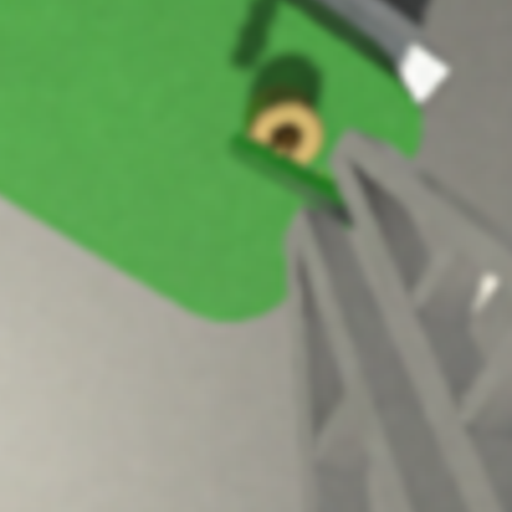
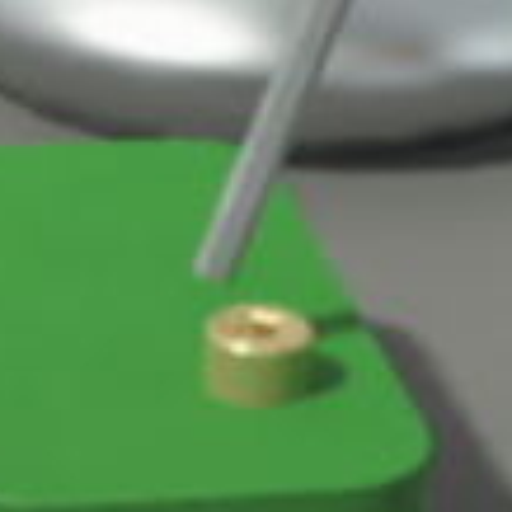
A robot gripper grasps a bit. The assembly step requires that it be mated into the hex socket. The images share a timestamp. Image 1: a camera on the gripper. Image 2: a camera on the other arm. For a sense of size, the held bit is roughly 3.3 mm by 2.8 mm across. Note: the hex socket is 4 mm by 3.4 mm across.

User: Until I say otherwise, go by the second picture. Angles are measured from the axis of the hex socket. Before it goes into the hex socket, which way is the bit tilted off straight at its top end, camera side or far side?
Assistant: Far side

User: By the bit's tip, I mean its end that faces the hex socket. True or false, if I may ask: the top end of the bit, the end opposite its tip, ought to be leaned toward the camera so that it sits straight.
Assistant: True

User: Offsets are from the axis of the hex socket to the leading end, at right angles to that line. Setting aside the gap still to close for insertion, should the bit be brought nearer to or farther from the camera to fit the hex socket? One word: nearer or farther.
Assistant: nearer

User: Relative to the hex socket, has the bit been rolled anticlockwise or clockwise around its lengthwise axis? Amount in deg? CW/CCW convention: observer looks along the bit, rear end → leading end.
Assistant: Unclear from this view: probably between 2 deg anticlockwise and 46 deg anticlockwise. A closer look or another angle would help.

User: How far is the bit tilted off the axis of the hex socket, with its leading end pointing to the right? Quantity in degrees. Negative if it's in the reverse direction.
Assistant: -18

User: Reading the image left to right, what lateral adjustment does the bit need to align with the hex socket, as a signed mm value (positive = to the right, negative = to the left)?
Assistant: +4 mm

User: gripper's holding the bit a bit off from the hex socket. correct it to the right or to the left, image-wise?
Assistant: to the right
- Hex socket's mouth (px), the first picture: (286, 139)
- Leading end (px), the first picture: (240, 145)
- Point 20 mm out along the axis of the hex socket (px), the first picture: (323, 235)
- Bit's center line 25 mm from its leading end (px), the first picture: (333, 197)
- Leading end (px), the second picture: (212, 276)
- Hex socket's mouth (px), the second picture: (259, 325)
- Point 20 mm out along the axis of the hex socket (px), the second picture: (274, 77)
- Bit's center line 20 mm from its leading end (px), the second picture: (311, 40)
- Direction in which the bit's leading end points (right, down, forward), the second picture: [-0.35, 0.87, 0.33]
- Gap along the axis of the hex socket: 0.002 m
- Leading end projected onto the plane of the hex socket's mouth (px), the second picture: (211, 301)
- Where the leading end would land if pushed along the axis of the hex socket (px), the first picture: (237, 135)

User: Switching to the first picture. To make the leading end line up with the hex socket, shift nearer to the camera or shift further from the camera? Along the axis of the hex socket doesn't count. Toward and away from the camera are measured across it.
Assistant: Further

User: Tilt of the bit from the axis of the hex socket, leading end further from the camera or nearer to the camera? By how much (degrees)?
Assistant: Further, 12 deg

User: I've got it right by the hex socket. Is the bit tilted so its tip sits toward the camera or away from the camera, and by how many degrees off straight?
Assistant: Tip away from the camera, 12°
